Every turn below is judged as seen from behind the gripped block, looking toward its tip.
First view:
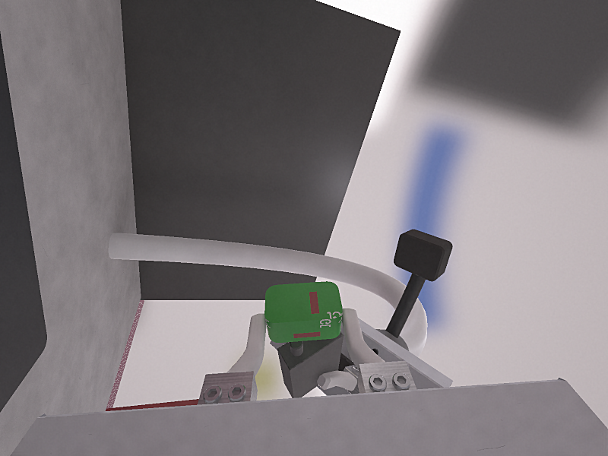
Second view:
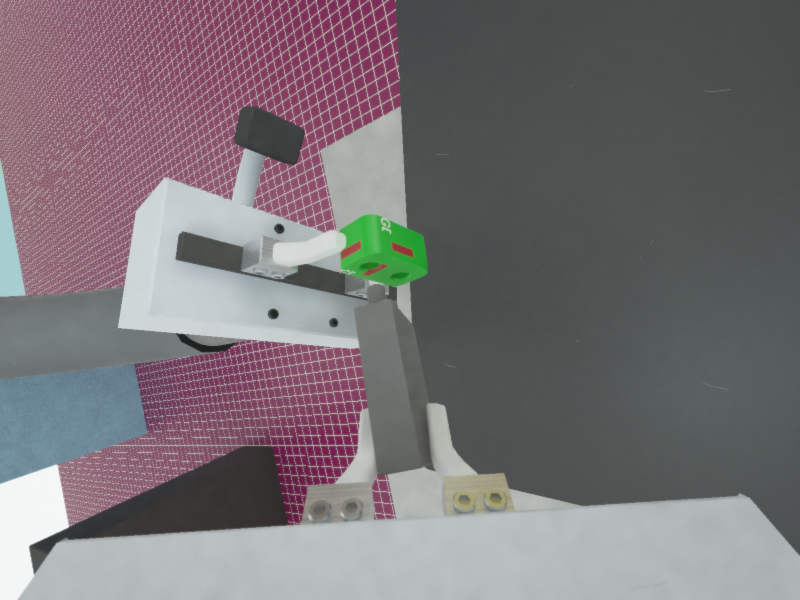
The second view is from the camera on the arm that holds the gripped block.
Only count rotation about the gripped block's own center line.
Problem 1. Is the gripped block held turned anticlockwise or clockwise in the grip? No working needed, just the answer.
anticlockwise
